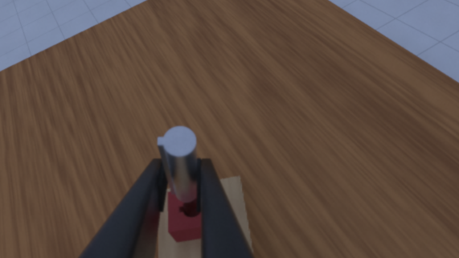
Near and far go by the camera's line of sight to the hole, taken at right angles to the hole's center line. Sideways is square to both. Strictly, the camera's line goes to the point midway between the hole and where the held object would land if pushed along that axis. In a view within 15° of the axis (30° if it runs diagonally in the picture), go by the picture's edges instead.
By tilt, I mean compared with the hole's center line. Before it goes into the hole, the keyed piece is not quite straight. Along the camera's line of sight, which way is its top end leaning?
Toward the camera
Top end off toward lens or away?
toward
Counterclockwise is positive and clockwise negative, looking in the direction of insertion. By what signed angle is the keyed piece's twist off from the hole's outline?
-6°
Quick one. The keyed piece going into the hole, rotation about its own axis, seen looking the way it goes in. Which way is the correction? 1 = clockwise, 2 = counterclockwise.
2
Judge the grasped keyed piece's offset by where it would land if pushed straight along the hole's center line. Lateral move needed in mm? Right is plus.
-1.2 mm
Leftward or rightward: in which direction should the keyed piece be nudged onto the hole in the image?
Leftward
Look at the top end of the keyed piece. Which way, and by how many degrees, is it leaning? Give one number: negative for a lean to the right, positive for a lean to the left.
-6°
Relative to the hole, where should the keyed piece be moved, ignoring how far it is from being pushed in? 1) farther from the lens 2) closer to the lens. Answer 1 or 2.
1
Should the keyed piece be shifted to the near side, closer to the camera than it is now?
No
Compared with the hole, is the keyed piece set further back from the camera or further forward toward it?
Further forward
